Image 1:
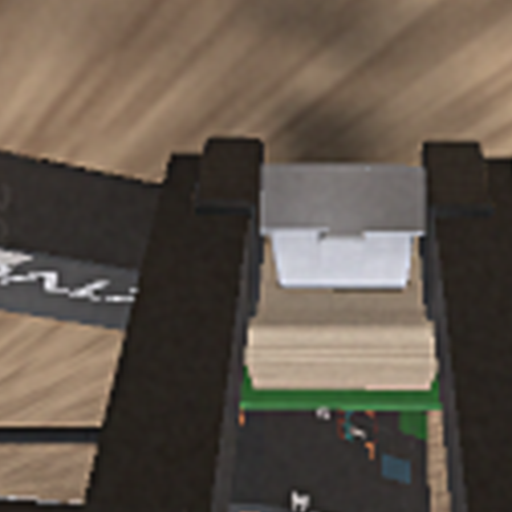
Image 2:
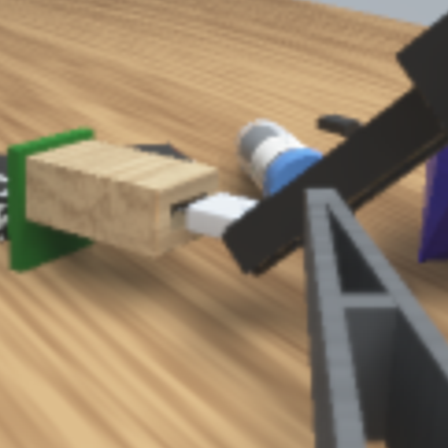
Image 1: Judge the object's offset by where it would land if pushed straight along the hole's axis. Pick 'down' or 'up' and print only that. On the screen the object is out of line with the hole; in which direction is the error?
down
